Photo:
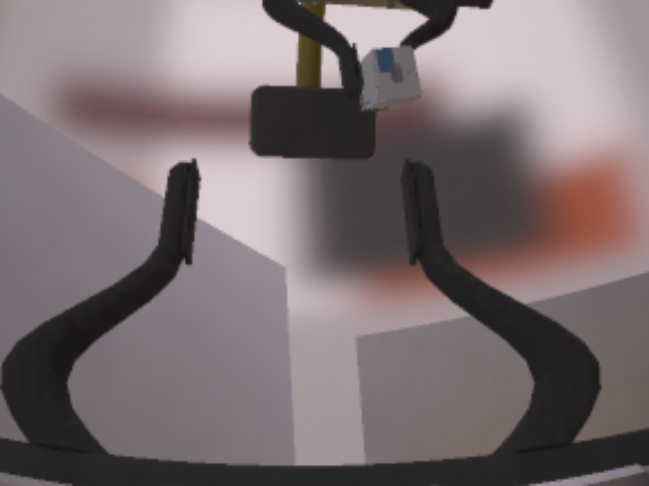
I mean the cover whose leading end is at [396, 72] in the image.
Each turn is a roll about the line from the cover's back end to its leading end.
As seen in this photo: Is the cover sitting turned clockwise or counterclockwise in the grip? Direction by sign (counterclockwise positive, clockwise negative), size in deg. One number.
8
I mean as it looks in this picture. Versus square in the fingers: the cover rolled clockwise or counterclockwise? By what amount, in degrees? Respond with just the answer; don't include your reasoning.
counterclockwise, 8°
